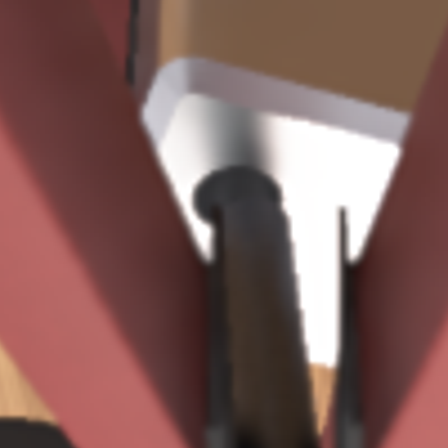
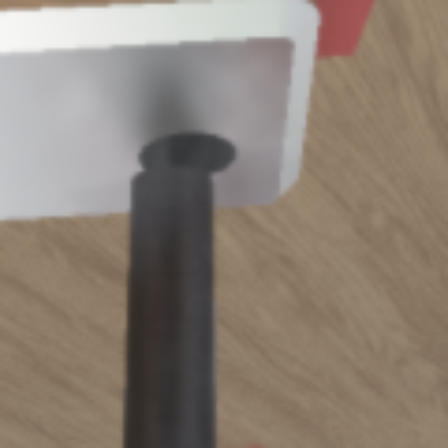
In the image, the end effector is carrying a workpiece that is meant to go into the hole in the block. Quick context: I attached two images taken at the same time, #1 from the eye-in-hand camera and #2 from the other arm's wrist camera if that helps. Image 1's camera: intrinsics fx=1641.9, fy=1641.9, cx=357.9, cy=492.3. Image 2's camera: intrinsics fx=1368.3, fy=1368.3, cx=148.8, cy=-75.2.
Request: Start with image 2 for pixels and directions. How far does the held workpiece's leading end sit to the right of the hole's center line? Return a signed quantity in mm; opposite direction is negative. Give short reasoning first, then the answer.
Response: Tip at (172, 183), hole at (187, 156)
Gap along the axis ≈ 2.7 mm
Pushed straight in, it lands at (170, 156)
Its miss has a component of 16.7 px to the left
Scale that way ≈ 10.95 px/mm
Offset = 16.7 / 10.95 = 1.5 mm
=> -1.5

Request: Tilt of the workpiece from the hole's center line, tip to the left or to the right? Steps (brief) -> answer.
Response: Tip at (172, 183)
20 mm back along its center line: (169, 410)
If it were straight, that would be at (186, 408)
The difference has a component of 16.7 px to the left
At about 12.26 px/mm, that's 16.7 / 12.26 = 1.4 mm
Its rear end leans asin(1.4 / 20) = 4° that way, so its tip points to the right
=> Right

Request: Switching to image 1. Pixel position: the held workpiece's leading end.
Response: (252, 226)

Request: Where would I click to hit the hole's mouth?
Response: (237, 201)

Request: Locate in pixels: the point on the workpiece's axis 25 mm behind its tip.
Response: (275, 434)

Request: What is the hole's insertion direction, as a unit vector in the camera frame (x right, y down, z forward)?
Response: [-0.04, -0.81, 0.58]

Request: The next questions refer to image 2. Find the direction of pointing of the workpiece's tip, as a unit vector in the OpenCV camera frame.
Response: [0.02, -0.82, 0.58]

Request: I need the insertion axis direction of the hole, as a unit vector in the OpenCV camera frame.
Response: [-0.05, -0.80, 0.60]

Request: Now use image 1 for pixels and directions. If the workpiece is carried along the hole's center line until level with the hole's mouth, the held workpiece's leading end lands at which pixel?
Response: (252, 206)
